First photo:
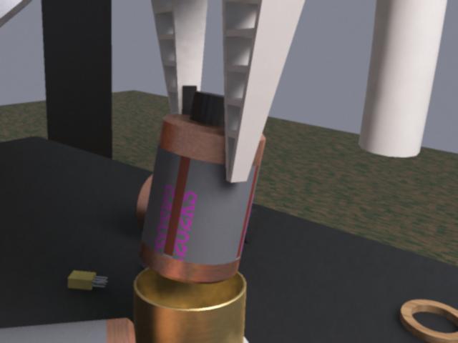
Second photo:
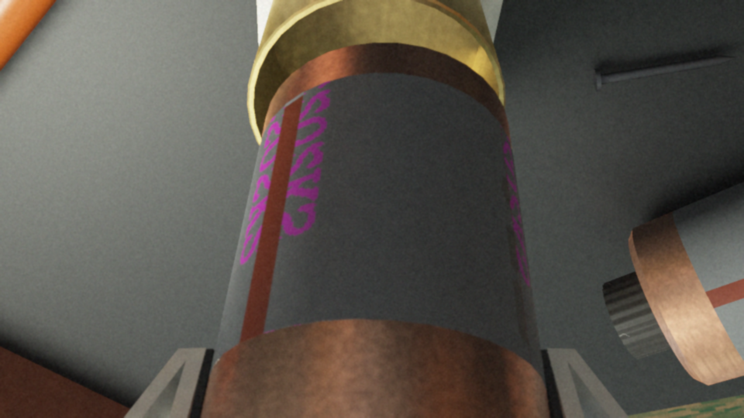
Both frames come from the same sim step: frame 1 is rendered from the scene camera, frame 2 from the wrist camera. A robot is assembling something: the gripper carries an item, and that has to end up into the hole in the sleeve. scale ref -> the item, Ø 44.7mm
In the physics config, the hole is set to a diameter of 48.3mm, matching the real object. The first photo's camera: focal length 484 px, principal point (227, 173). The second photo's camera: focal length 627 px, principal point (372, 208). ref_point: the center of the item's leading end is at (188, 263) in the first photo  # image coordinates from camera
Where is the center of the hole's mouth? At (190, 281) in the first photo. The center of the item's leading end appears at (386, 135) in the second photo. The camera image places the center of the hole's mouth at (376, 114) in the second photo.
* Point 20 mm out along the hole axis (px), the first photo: (191, 239)
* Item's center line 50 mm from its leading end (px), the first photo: (208, 156)
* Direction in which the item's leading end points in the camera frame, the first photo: [-0.20, 0.96, 0.19]
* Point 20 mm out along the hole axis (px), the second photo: (376, 178)
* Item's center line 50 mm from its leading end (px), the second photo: (376, 390)
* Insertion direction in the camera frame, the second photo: [0.01, -0.66, 0.75]
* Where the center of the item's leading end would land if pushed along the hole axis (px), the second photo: (385, 112)
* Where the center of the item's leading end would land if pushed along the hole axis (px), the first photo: (187, 279)
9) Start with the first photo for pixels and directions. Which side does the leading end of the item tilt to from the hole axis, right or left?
Left
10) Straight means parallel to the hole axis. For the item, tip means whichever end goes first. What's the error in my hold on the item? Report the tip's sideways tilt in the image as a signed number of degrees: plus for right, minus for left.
-9°
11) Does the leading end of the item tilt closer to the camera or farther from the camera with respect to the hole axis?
Closer
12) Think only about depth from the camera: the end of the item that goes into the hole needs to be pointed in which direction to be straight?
Away from the camera
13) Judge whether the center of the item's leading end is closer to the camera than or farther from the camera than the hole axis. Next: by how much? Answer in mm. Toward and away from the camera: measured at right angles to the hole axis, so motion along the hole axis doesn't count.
Farther, 1.5 mm
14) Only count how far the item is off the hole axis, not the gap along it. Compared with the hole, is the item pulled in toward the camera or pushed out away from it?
Pushed out
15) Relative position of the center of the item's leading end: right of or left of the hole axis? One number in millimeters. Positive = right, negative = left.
-1.2
